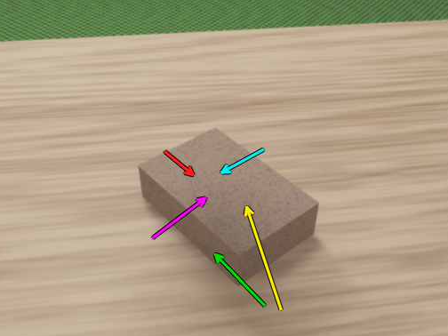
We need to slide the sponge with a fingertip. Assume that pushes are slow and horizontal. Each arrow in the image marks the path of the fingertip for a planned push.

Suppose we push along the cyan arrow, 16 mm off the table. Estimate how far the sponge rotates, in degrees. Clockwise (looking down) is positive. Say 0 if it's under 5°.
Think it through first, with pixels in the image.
The push goes from [262, 149] to [222, 172].
In the image, it goes mostly left.
The center of mass is at [225, 199].
The push's line passes above the center of mass.
Pushing left, above the center of mass, turns it counterclockwise.
Answer: -23
